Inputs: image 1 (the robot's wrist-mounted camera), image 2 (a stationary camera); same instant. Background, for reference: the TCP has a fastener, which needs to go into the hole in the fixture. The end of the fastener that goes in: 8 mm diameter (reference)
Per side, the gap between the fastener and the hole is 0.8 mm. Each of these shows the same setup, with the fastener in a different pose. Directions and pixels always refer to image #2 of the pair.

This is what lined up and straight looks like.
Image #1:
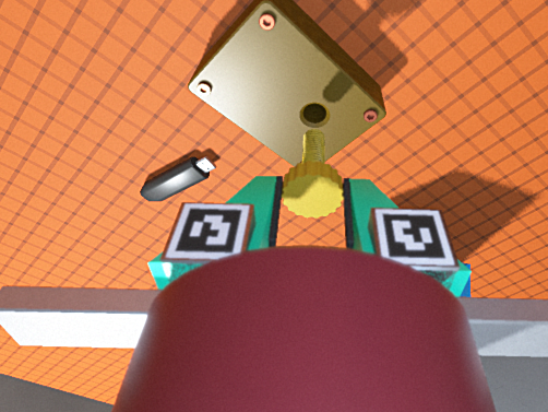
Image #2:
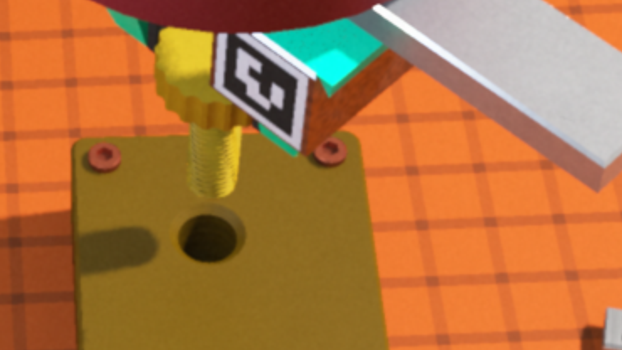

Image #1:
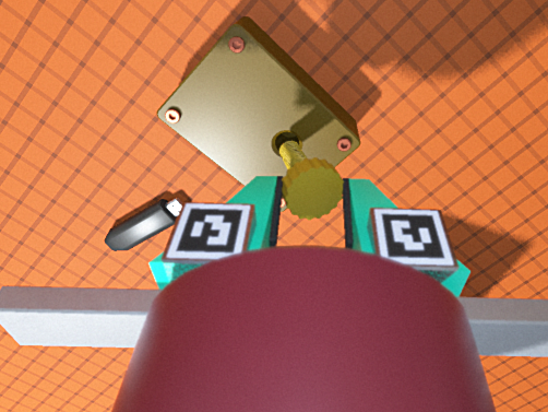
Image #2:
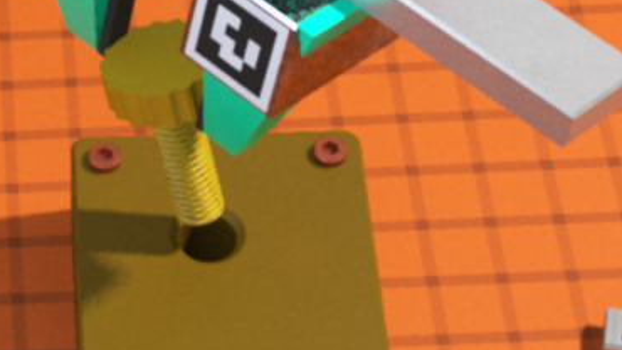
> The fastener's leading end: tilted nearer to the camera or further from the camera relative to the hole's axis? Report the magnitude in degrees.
Nearer, 13°

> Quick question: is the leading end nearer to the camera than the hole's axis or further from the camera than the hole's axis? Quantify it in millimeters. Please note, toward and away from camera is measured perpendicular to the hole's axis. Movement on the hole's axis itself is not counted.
Further, 0.4 mm
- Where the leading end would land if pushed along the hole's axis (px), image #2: [199, 231]
